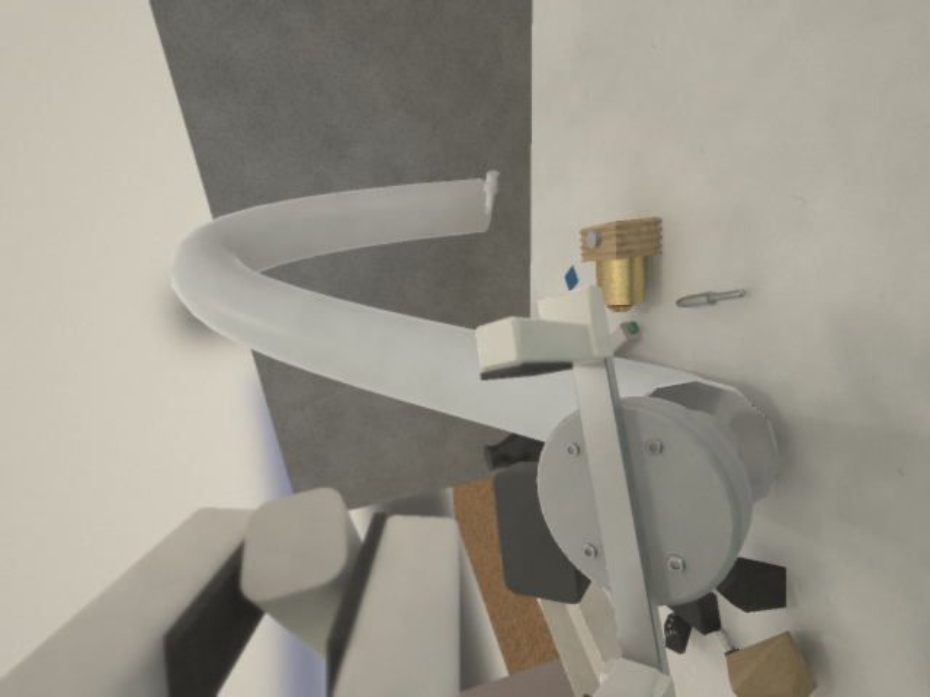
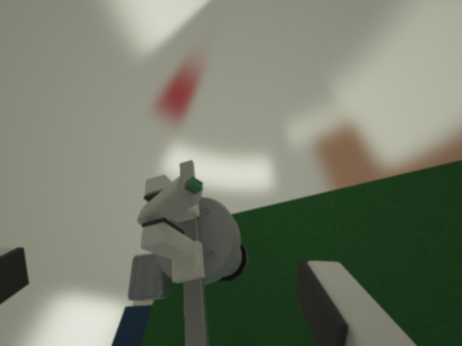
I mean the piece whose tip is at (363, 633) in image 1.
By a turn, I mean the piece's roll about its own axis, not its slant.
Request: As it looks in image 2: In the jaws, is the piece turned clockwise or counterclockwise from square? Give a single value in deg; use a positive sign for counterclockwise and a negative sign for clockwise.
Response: -17
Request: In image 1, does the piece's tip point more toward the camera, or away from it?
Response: Away
